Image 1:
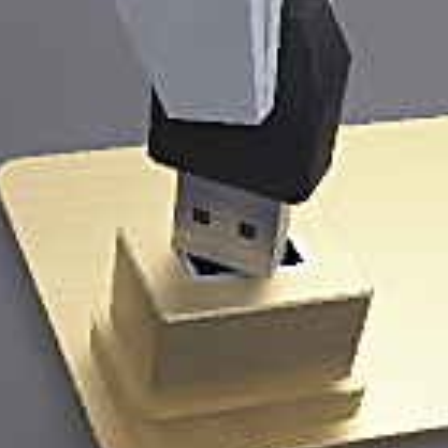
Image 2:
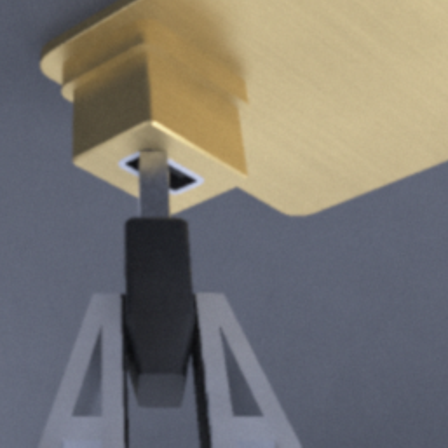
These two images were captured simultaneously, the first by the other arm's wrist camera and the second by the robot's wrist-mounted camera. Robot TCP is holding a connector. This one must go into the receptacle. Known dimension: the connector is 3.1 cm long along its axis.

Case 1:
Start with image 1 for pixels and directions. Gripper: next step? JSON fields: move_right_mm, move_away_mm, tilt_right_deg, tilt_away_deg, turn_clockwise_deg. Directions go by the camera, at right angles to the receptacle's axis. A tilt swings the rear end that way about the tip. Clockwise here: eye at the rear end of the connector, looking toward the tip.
{"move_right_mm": 2.0, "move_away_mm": 1.0, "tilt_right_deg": 2, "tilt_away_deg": 1, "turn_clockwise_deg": -43}
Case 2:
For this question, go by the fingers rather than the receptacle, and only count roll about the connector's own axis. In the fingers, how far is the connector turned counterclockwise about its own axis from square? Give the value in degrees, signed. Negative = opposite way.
0
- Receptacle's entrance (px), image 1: [244, 256]
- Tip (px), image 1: [226, 254]
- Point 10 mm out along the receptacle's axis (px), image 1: [258, 181]
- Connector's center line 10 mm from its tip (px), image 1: [236, 179]
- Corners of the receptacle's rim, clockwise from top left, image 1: [183, 248], [288, 236], [305, 263], [198, 277]
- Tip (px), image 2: [152, 170]
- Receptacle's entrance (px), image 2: [161, 172]
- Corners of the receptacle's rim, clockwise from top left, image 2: [123, 163], [147, 151], [198, 180], [174, 191]
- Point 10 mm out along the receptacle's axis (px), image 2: [165, 234]
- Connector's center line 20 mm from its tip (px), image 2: [157, 301]
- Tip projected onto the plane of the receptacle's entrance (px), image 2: [152, 167]
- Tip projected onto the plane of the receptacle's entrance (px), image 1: [226, 258]
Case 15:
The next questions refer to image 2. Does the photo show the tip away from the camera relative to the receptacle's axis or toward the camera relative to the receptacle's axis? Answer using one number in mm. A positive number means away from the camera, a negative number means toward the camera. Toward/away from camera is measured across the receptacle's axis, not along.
-1.7
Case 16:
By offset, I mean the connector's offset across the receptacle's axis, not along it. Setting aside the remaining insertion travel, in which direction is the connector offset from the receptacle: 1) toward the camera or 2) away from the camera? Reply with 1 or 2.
1
